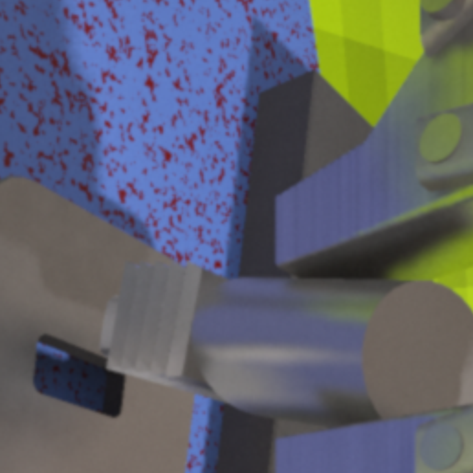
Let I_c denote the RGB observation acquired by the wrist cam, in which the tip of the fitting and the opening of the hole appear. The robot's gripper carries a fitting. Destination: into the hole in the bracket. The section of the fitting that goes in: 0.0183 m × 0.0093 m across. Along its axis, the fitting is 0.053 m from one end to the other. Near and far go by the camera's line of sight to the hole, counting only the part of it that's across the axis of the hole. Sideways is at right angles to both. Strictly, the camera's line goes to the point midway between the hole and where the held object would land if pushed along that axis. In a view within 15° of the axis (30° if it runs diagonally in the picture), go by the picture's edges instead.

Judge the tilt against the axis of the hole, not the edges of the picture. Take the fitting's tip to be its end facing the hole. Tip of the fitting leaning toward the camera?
No
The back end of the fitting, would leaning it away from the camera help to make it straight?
Yes
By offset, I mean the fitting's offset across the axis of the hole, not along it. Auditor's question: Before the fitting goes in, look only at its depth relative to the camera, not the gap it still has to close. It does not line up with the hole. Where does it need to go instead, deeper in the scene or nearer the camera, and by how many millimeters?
Nearer the camera, 4.6 mm
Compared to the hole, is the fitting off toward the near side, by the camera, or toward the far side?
Toward the far side, 4.6 mm.
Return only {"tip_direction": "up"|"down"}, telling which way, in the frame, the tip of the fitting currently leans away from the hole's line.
{"tip_direction": "up"}
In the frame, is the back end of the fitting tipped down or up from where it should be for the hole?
down
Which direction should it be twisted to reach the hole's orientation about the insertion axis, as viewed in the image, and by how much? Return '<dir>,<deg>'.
clockwise,4
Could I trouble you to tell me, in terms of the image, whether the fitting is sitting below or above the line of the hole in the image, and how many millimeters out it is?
Above, 4.3 mm
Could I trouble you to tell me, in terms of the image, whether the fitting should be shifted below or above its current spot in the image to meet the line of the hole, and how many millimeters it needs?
Below, 4.3 mm
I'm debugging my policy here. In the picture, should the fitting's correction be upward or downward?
Downward
